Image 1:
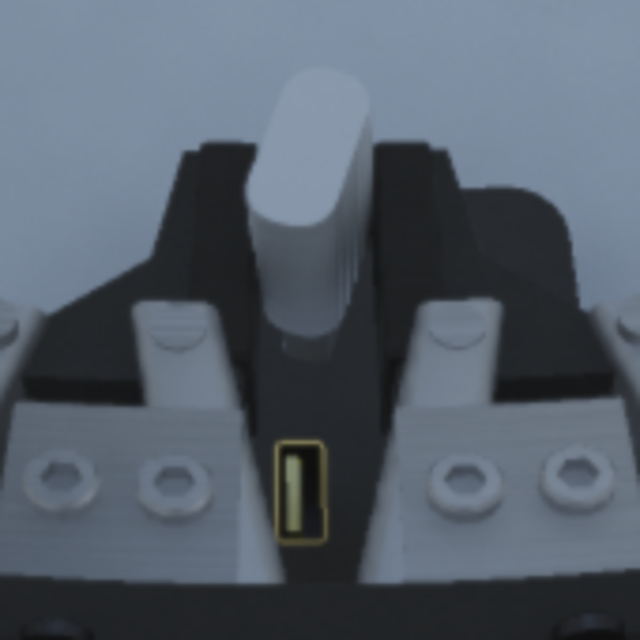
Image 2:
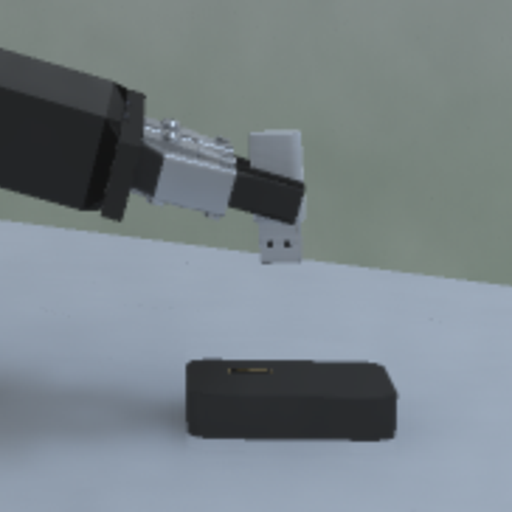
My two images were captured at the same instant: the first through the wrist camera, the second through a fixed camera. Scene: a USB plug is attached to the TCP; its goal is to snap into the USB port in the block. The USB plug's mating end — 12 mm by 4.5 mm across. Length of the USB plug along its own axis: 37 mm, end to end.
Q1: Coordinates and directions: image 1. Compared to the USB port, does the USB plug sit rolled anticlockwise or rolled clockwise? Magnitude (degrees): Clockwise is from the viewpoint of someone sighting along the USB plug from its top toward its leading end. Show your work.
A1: Across its leading end, its midline runs from [301, 303] to [344, 315]
Matched to the USB port, that would run from [300, 310] to [345, 309]
So it's rolled about 19° clockwise
So: clockwise, 19°

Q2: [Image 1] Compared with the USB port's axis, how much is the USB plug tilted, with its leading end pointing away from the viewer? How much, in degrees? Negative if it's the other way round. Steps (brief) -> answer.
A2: If it were straight, the USB plug would be seen about 26° from end-on
It's seen about 21° from end-on
Its top leans 26 - 21 = 5° toward the viewer, so its leading end points away from the viewer
So: 5

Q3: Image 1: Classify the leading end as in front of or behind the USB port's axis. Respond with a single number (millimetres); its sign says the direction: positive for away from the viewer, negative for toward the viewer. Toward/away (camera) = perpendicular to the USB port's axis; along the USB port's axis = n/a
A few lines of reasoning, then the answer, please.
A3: Image 1: leading end at [323, 309], USB port at [300, 492]
Image 2: leading end at [281, 262], USB port at [249, 371]
Let g be the gap along the axis, d the offset away from image 1's camera, and s the offset to the right in image 1
s ≈ 4.2 mm
In image 1 it looks 18.6 mm out along the axis: 0.33 g + 0.94 d - 0.03 s = 18.6
In image 2 it looks 31.9 mm out along the axis: 0.98 g + 0.02 d - 0.19 s = 31.9
Solving: g = 33.2 mm, d = 8.3 mm
So: 8.3

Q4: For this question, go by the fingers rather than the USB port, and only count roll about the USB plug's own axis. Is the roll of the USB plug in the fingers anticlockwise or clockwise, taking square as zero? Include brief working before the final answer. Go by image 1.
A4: Across its leading end, its midline runs from [301, 303] to [344, 315]
Square in the fingers, that would run from [300, 310] to [345, 309]
So it's rolled about 18° clockwise
So: clockwise

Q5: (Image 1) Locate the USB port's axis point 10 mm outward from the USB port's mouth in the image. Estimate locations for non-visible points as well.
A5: [297, 463]

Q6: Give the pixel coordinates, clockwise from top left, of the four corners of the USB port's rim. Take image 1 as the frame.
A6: [278, 444], [320, 443], [323, 540], [279, 541]

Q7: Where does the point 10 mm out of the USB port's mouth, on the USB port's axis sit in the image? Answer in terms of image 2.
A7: [250, 337]

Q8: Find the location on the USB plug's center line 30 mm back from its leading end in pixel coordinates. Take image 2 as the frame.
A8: [276, 158]

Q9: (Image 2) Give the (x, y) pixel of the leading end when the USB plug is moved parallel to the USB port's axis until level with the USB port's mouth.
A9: [278, 373]

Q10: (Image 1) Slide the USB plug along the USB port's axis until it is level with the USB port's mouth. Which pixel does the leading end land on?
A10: [330, 426]

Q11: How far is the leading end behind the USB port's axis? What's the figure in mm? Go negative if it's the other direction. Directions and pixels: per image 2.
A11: -3.2

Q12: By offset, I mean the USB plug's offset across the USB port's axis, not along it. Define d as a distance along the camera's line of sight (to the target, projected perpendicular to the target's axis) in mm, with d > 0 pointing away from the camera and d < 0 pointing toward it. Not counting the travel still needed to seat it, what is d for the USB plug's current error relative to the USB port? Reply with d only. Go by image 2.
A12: -3.2
